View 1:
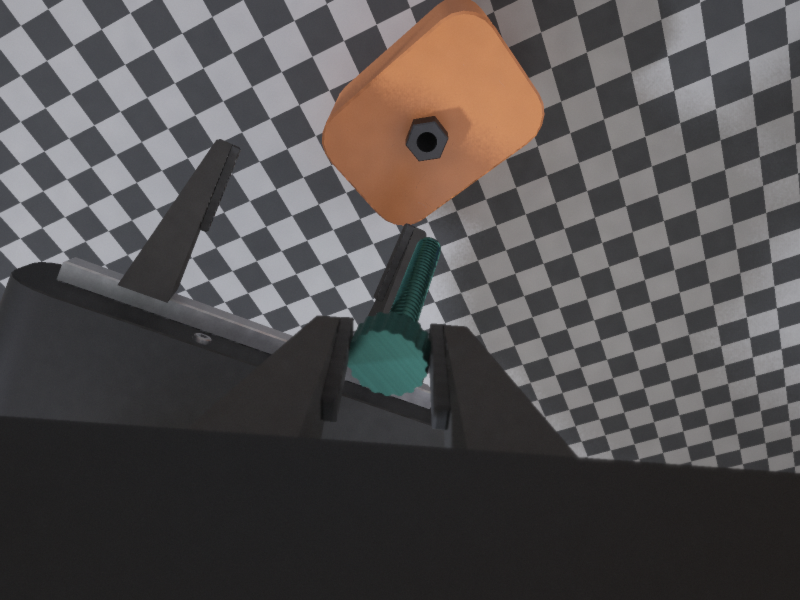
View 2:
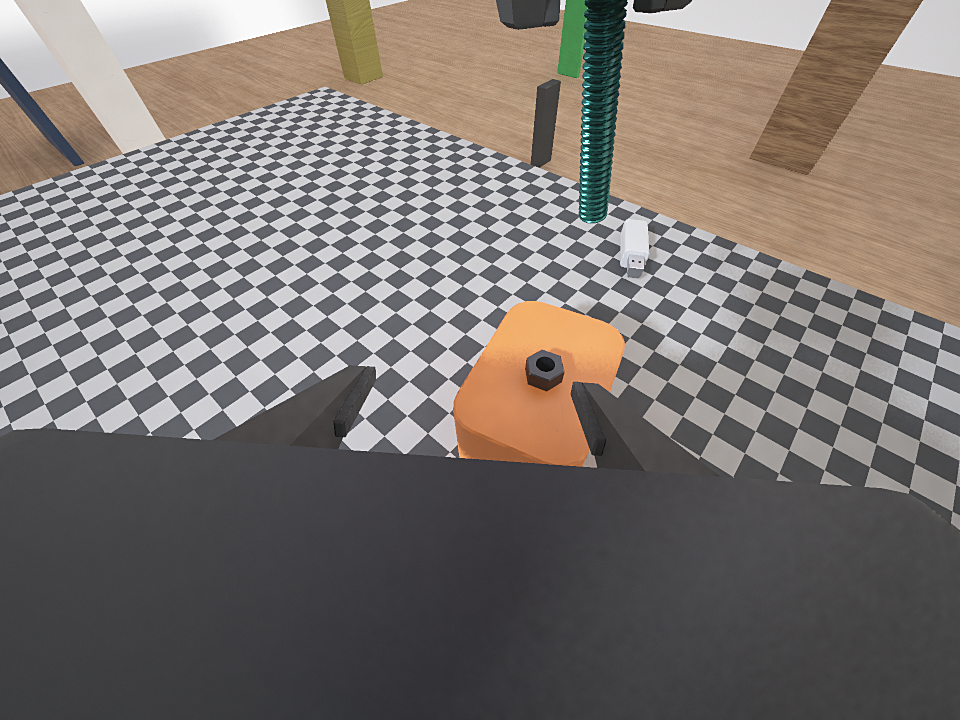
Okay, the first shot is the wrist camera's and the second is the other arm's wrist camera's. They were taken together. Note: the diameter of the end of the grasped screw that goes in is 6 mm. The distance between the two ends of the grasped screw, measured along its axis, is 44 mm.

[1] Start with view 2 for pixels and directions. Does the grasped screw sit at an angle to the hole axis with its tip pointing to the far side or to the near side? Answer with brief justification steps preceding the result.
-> If it were straight, the grasped screw would be seen about 59° from end-on
It's seen about 53° from end-on
Its rear end leans 59 - 53 = 6° to the near side, so its tip points to the far side
Answer: Far side
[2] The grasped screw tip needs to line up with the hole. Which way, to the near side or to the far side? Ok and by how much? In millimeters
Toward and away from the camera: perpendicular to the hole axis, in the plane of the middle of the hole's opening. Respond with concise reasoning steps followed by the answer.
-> View 2: tip at (592, 215), hole at (545, 364)
View 1: tip at (429, 247), hole at (426, 142)
Let g be the gap along the axis, d the offset away from view 2's camera, and s the offset to the right in view 2
s ≈ 3.9 mm
In view 2 it looks 32.7 mm out along the axis: 0.62 g + 0.79 d - 0.02 s = 32.7
In view 1 it looks 23.9 mm out along the axis: 0.31 g - 0.69 d + 0.66 s = 23.9
Solving: g = 58.7 mm, d = -4.6 mm
Answer: 4.6 mm to the far side
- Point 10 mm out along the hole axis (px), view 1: (427, 152)
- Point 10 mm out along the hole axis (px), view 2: (549, 345)
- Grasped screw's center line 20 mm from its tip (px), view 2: (599, 115)
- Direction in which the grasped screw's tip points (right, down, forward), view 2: [0.18, 0.55, 0.81]
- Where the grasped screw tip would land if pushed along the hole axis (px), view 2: (554, 377)
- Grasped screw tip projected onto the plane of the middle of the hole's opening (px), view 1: (426, 160)
